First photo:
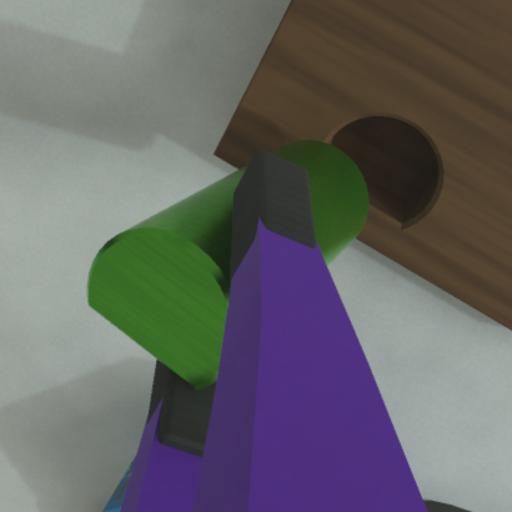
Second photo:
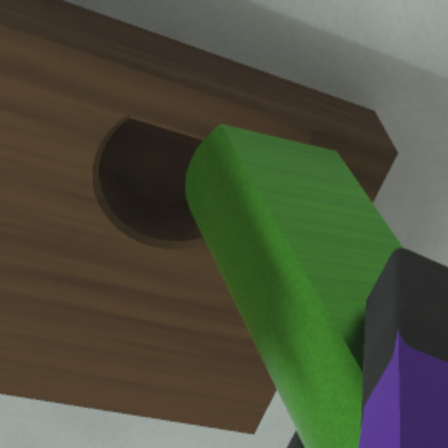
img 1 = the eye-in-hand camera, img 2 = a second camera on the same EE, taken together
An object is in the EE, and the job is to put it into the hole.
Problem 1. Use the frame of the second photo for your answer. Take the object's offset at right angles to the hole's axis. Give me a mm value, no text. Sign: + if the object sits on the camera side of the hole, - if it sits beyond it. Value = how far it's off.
1.9
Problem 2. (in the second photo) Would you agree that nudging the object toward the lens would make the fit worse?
Yes
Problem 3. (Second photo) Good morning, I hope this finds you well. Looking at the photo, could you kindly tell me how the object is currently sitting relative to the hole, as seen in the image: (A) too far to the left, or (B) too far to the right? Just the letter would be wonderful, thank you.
B
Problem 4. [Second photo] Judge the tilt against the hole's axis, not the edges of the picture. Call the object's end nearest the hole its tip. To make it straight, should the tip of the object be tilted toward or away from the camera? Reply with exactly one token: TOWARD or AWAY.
AWAY
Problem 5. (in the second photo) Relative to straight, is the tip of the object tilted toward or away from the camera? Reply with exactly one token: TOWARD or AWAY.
TOWARD
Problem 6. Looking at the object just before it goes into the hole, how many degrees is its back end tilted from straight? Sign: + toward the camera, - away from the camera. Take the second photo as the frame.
-7°
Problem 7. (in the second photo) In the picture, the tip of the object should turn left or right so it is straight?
right
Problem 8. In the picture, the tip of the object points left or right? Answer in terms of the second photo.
left
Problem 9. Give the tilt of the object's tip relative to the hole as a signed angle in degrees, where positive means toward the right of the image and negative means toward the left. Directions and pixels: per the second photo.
-8°
